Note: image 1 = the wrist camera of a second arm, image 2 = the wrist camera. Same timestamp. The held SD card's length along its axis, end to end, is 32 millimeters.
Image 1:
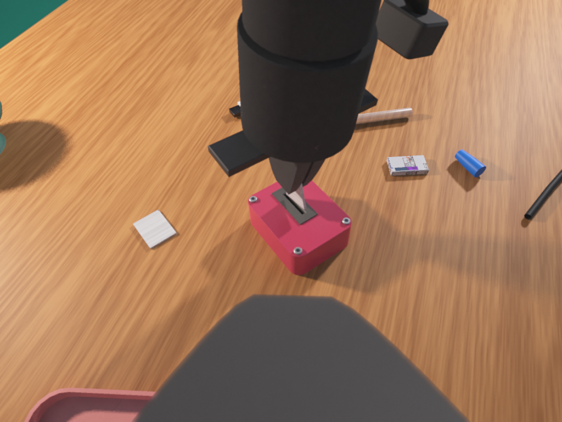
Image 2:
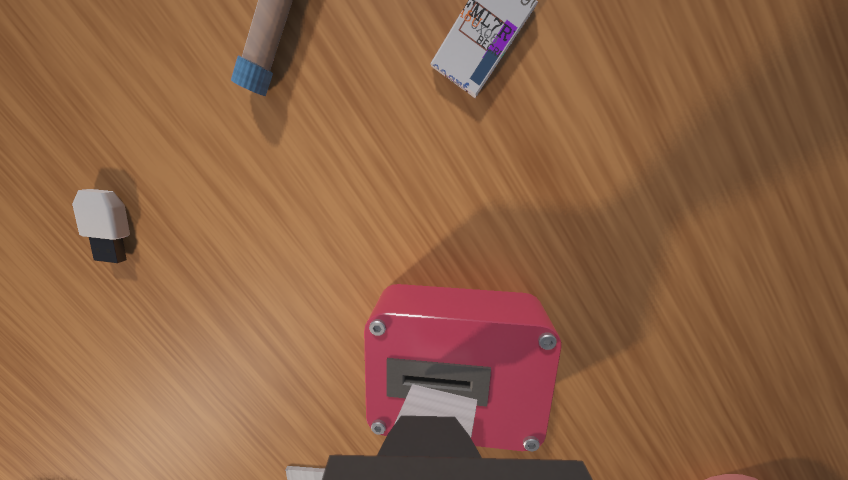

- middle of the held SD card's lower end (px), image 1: (296, 201)
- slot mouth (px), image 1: (294, 203)
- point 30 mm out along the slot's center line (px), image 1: (293, 177)
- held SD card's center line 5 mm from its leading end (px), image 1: (295, 196)
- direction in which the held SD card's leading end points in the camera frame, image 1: [0.17, 0.71, 0.68]
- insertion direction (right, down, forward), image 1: [0.03, 0.62, 0.78]
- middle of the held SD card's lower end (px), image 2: (443, 393)
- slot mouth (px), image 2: (437, 383)
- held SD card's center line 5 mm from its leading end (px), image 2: (440, 404)
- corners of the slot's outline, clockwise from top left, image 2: (404, 376), (470, 382), (470, 389), (404, 383)
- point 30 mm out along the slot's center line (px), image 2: (431, 456)
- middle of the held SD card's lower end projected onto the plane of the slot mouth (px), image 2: (444, 383)
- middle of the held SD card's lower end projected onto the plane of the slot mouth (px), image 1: (296, 205)
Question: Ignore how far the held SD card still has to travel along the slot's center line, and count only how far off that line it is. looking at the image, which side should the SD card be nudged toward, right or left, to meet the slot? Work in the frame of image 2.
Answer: left
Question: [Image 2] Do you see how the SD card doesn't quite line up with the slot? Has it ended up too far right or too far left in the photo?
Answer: It's ended up too far right.
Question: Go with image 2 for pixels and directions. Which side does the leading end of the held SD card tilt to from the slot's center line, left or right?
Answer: right
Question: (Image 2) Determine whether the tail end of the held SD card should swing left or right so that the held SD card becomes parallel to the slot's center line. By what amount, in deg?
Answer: right, 11 degrees
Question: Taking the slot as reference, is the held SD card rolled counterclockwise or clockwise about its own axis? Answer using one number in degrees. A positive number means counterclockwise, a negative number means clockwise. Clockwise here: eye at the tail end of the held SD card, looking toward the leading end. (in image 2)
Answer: 0
